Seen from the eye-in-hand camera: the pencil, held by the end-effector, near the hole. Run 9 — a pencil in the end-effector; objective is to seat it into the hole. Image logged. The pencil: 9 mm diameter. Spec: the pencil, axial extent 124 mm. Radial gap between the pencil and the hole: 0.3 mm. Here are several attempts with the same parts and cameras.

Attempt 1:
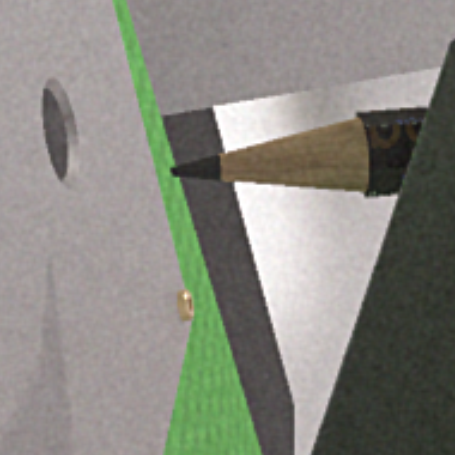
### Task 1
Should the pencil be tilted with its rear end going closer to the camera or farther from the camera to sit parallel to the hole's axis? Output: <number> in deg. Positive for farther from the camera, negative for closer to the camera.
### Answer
-14
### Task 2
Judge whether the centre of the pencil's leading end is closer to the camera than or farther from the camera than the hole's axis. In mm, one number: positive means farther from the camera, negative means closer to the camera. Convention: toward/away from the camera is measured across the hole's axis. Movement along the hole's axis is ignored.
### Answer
-4.6
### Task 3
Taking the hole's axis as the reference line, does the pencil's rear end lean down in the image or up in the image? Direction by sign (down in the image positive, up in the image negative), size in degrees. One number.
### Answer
5
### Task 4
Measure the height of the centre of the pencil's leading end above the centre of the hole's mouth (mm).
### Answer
11.1

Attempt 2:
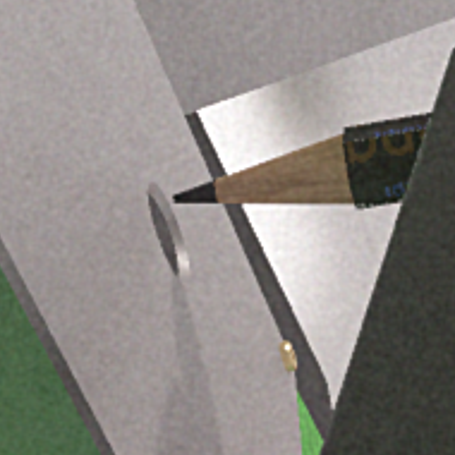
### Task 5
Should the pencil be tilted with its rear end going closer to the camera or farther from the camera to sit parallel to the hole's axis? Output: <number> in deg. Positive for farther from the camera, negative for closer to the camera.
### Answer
3
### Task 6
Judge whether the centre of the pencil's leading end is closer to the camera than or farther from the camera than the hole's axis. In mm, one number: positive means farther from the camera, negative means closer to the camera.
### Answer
1.8
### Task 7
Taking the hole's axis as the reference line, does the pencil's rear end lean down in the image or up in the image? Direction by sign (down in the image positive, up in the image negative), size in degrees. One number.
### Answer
10
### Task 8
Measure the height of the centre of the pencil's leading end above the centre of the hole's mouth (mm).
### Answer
1.3

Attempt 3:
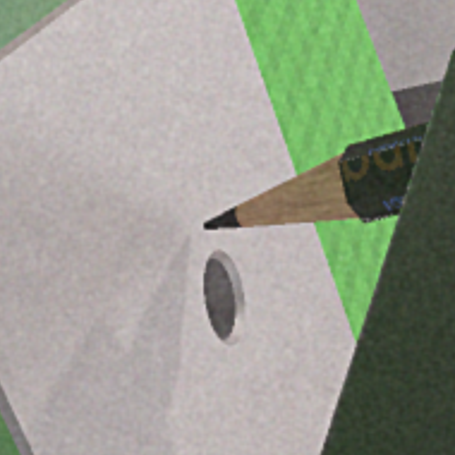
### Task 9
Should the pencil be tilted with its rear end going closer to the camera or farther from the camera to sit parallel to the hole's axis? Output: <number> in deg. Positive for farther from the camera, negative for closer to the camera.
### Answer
4
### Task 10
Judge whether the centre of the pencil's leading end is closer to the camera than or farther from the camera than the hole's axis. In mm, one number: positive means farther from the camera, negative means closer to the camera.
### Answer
-6.3
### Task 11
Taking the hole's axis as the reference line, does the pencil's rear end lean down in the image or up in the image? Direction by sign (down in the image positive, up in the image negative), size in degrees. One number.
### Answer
-3
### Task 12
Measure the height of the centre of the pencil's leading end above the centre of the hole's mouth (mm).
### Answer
1.8

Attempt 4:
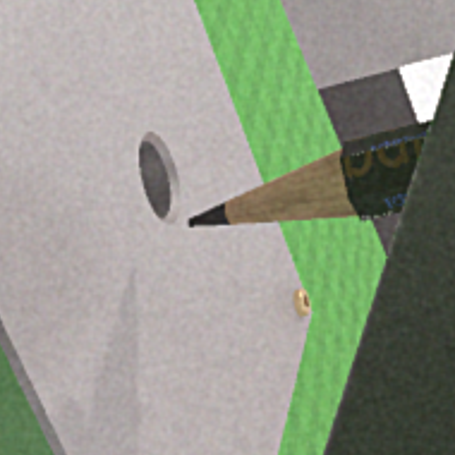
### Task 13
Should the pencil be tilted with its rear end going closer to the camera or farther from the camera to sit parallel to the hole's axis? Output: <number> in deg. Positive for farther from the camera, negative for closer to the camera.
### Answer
0
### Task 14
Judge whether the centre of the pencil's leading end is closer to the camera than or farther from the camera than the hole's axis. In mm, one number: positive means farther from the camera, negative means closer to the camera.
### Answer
-10.5
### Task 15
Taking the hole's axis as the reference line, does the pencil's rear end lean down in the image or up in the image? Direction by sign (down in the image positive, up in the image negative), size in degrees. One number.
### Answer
0
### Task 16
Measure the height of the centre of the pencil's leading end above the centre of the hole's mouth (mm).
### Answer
6.1

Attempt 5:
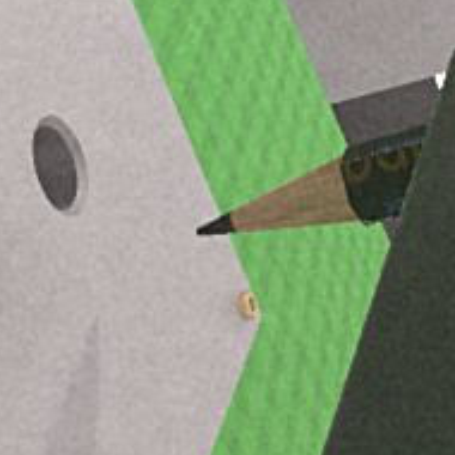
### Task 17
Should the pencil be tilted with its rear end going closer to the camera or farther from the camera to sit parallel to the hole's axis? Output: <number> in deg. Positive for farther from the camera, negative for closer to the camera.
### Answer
1
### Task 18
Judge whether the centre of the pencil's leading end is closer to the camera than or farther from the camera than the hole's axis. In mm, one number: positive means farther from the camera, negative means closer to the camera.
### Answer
5.0
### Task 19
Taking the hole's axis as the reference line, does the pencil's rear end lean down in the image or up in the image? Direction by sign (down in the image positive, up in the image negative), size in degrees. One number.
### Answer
-2
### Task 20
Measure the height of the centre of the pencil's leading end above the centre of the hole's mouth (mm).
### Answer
11.2

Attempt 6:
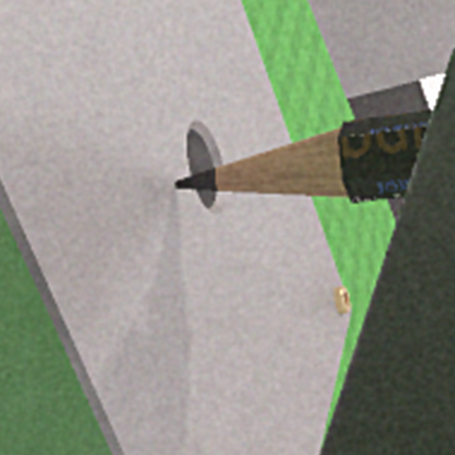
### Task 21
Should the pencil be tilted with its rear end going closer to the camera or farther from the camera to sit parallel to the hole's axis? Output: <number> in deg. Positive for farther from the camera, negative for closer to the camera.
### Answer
-3
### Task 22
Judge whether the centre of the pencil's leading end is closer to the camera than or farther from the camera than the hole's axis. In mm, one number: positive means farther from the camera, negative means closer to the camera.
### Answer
-11.0
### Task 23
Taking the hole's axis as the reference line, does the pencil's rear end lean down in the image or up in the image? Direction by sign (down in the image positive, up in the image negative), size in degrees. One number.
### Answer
6
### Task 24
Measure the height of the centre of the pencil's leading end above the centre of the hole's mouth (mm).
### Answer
0.2

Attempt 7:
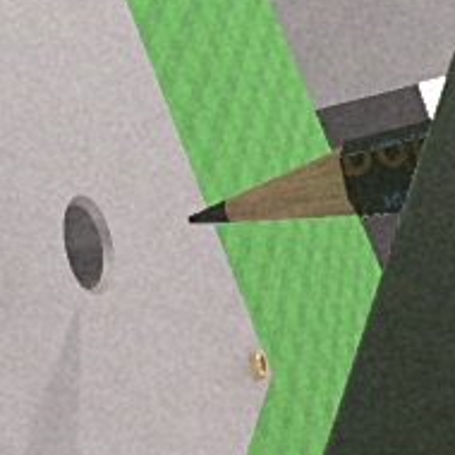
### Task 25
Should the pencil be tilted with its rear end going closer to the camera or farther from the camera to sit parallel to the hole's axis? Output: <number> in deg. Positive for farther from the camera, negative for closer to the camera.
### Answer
0
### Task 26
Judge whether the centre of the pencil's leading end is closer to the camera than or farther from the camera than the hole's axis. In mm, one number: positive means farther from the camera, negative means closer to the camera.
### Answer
0.0
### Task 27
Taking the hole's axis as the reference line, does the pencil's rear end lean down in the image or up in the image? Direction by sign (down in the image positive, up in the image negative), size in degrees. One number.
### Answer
0
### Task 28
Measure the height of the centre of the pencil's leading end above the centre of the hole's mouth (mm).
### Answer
12.0

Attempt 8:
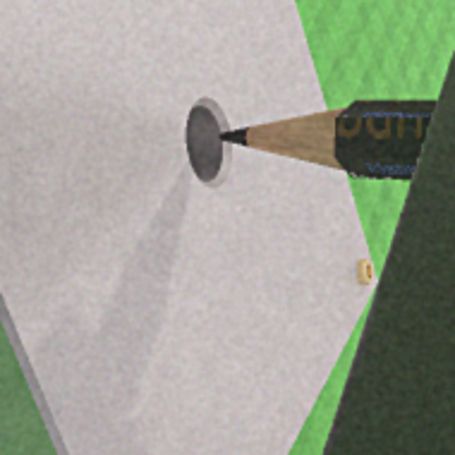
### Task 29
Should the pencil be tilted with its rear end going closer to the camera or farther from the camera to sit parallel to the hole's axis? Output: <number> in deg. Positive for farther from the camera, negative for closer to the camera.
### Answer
10
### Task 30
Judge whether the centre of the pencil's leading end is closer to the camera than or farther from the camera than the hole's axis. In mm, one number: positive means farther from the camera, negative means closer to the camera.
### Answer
-2.4
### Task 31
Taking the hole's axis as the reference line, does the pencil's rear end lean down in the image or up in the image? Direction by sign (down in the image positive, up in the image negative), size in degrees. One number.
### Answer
7
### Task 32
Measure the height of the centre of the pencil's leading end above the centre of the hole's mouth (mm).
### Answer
3.0
